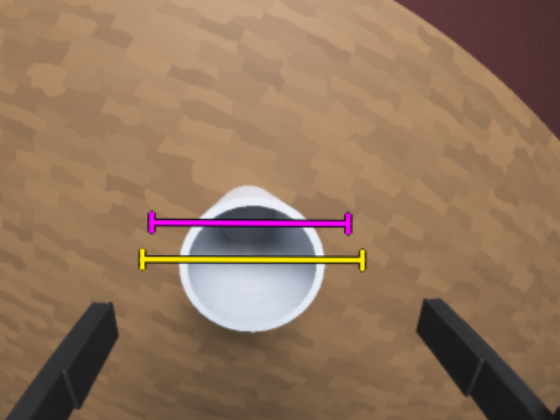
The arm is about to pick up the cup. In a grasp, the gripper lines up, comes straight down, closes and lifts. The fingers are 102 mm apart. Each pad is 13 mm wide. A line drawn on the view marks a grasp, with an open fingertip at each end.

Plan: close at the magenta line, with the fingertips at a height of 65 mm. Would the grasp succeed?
Yes
